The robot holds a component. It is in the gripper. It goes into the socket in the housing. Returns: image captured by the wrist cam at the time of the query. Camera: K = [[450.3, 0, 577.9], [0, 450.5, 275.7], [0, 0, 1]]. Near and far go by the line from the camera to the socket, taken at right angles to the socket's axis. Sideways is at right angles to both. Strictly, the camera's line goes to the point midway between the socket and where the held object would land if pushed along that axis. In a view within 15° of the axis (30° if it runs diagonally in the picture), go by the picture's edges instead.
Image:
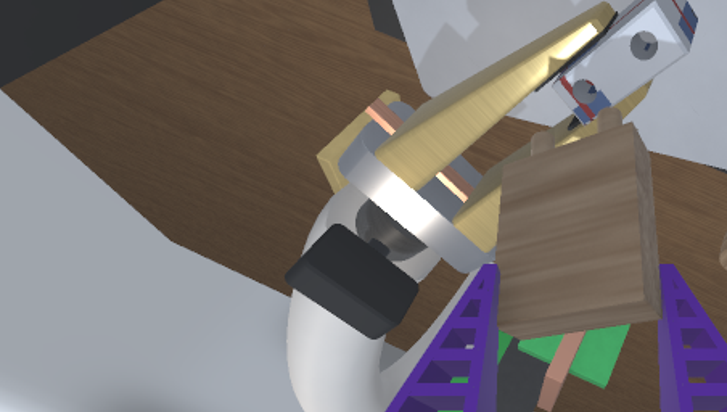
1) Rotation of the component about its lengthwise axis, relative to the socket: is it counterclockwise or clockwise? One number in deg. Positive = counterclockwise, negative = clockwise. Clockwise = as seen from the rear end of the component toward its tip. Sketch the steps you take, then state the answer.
Across its tip, its midline runs from [533, 141] to [620, 110]
Matched to the socket, that would run from [543, 149] to [612, 100]
So it's rolled about 18° clockwise
Answer: -18

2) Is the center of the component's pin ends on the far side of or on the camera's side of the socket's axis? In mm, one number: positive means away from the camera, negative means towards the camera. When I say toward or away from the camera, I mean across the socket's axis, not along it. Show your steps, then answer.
Tip at [575, 126], socket at [612, 70]
Gap along the axis ≈ 9.6 mm
Pushed straight in, it lands at [582, 113]
Its miss has a component of 52.5 px away from the camera
Scale that way ≈ 2.65 px/mm
Offset = 52.5 / 2.65 = 19.8 mm
Answer: +19.8

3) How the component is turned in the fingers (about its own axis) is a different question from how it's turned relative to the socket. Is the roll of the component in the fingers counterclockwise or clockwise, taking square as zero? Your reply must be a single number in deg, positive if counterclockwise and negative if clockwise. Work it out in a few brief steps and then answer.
Across its tip, its midline runs from [533, 141] to [620, 110]
Square in the fingers, that would run from [527, 126] to [623, 126]
So it's rolled about 26° counterclockwise
Answer: +26

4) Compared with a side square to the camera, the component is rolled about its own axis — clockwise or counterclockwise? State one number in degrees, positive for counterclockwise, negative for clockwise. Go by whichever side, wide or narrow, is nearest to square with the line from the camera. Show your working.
Across its tip, its midline runs from [533, 141] to [620, 110]
Square to the camera, that would run from [527, 126] to [623, 127]
So it's rolled about 27° counterclockwise
Answer: +27

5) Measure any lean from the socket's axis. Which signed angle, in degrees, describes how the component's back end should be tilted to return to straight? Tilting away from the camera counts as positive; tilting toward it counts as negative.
-9°

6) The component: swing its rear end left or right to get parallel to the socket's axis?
left

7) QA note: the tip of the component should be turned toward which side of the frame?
Right

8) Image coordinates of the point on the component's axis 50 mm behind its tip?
[574, 252]

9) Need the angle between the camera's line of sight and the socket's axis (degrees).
26°

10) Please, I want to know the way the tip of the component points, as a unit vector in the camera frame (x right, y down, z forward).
[0.00, -0.91, 0.42]
